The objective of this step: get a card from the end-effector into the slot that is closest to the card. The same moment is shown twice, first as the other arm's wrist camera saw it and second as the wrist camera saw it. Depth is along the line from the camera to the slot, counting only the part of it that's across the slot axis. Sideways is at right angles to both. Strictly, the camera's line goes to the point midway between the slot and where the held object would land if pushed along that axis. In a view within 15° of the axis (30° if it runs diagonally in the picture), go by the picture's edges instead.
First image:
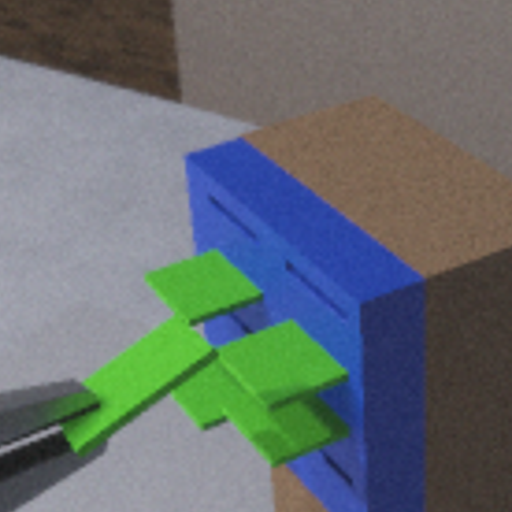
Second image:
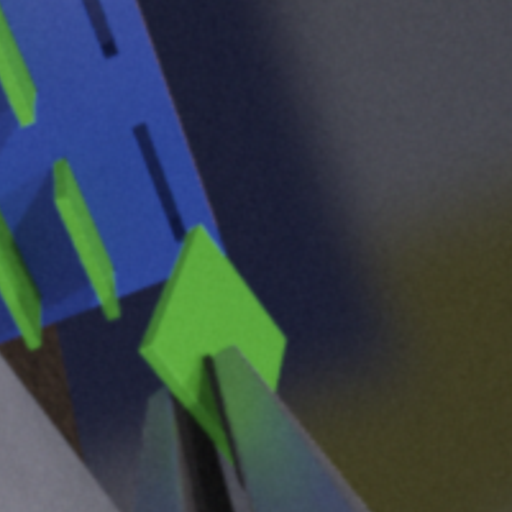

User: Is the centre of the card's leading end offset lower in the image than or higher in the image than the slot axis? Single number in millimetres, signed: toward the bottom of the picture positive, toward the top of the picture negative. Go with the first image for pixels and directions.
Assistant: -0.1

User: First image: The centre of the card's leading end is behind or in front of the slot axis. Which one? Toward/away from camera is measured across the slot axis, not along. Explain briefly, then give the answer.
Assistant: The first image: leading end at x=197, y=333, slot at x=314, y=290
The second image: leading end at x=238, y=285, slot at x=161, y=186
Let g be the gap along the axis, d the offset away from the first image's camera, and s the offset downward in the first image
s ≈ -0.1 mm
In the first image it looks 24.1 mm out along the axis: 0.91 g + 0.41 d = 24.1
In the second image it looks 18.3 mm out along the axis: 0.36 g - 0.72 d + 0.6 s = 18.3
Solving: g = 31.0 mm, d = -10.0 mm
So: In front

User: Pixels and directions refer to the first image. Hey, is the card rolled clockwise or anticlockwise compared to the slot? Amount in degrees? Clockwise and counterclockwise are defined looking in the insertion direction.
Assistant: 16 degrees anticlockwise

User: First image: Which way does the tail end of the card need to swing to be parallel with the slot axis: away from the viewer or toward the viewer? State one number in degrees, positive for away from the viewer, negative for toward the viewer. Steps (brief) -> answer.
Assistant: If it were straight, the card would be seen about 72° from end-on
It's seen about 84° from end-on
Its tail end leans 84 - 72 = 12° away from the viewer, so its leading end points toward the viewer
So: -12
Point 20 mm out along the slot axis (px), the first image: x=230, y=322
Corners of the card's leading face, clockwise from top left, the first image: x=176, y=313, x=214, y=347, x=220, y=356, x=181, y=321
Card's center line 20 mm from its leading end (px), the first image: x=113, y=395
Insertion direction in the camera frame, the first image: [0.85, -0.35, 0.39]
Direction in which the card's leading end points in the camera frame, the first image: [0.79, -0.59, 0.15]
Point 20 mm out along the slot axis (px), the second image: x=174, y=228
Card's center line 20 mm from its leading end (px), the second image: x=215, y=360
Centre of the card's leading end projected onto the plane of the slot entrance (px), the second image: x=207, y=212
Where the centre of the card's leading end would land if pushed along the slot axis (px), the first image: x=333, y=283

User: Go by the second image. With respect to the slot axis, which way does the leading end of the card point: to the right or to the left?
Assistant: Right
